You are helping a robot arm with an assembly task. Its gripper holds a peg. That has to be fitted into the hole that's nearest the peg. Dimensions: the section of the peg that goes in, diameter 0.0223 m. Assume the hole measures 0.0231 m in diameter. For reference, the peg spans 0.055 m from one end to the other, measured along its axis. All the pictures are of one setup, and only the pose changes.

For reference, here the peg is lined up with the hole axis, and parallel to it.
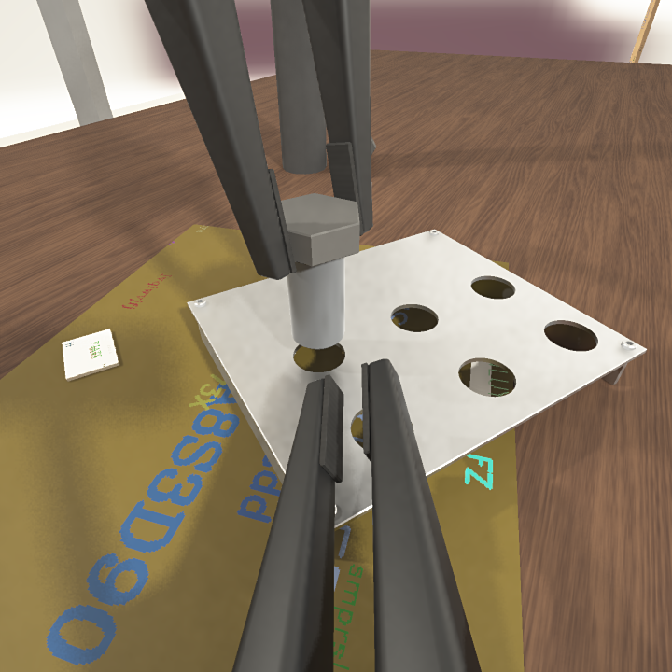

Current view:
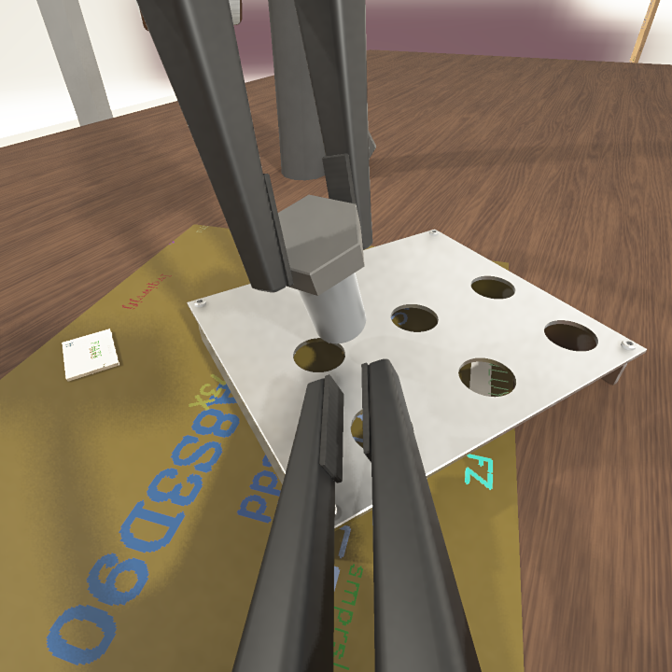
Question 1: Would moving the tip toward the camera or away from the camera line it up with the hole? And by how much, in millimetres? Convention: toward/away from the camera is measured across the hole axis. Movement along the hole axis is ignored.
Toward, 3.7 mm
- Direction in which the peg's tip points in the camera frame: [0.20, 0.52, 0.83]

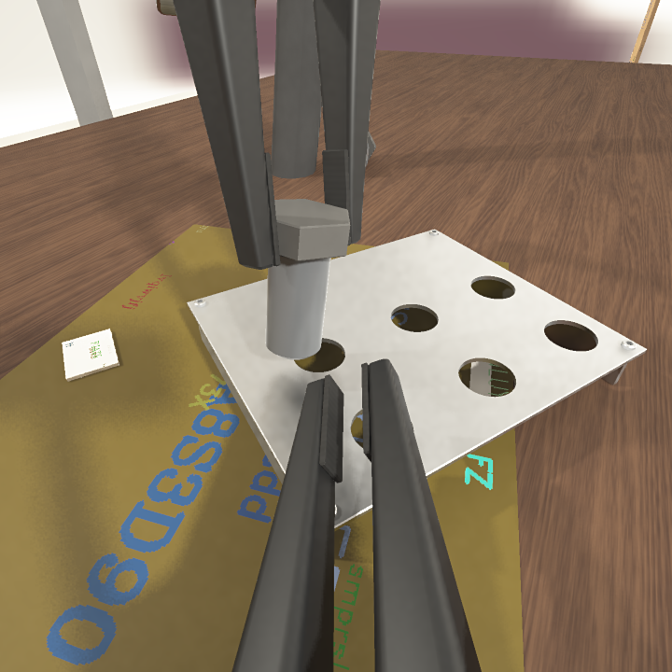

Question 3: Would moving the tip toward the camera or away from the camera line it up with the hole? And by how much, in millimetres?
Away, 9.5 mm
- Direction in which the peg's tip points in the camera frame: [-0.11, 0.86, 0.50]

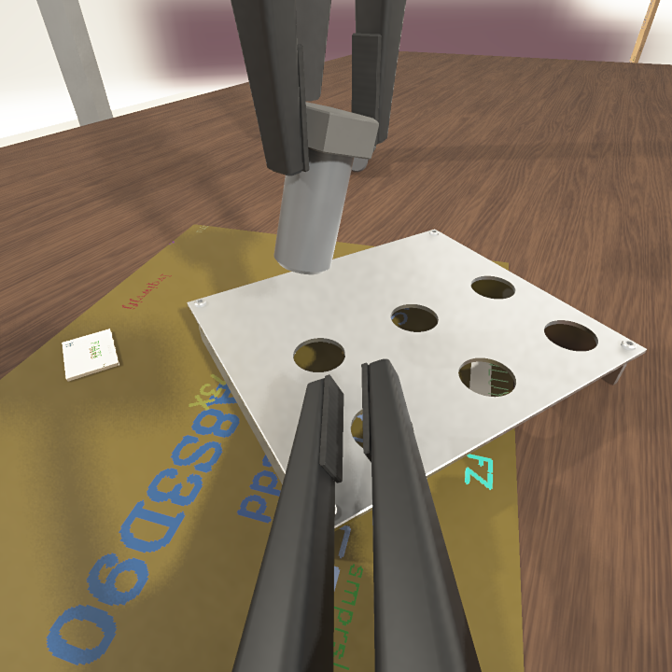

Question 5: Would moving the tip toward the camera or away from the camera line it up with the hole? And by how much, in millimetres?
Toward, 4.8 mm
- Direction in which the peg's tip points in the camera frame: [-0.20, 0.85, 0.48]

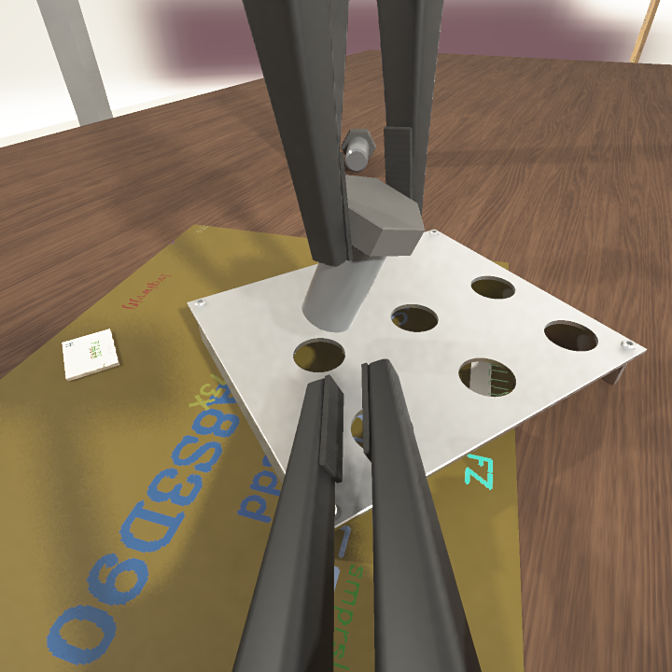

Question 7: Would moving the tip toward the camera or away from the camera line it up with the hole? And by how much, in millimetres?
Toward, 1.8 mm
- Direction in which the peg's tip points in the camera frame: [-0.34, 0.68, 0.65]

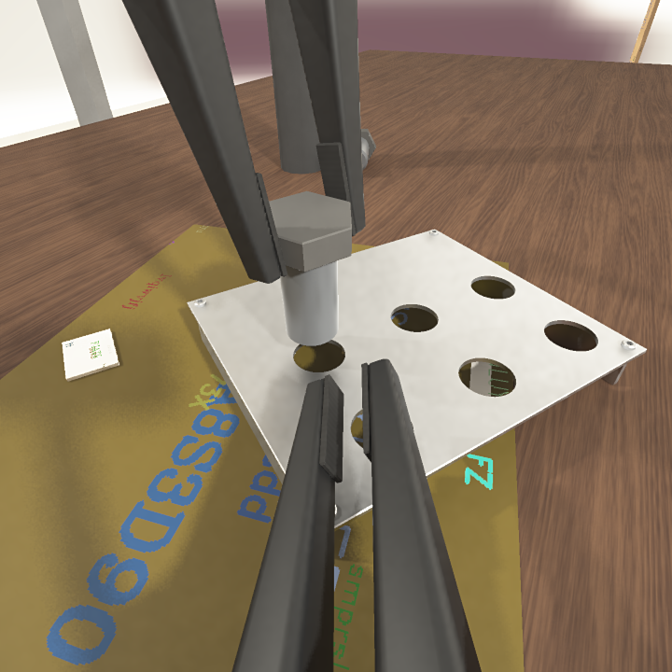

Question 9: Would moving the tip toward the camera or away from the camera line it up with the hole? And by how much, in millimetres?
Toward, 3.2 mm
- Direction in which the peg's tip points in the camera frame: [0.01, 0.72, 0.69]

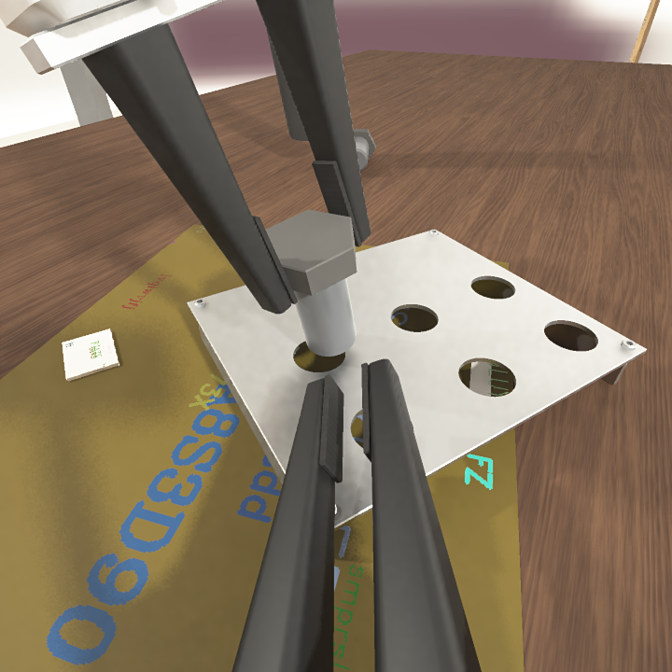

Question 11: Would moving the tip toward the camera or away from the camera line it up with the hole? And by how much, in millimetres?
Toward, 4.4 mm
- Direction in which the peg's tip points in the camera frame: [0.15, 0.66, 0.74]

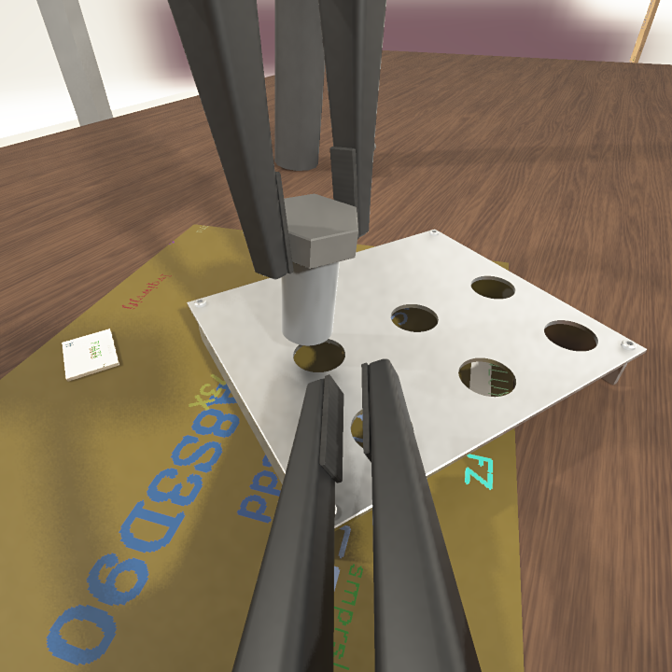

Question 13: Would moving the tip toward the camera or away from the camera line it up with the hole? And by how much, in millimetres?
Toward, 5.1 mm
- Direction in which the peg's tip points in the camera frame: [-0.08, 0.75, 0.65]
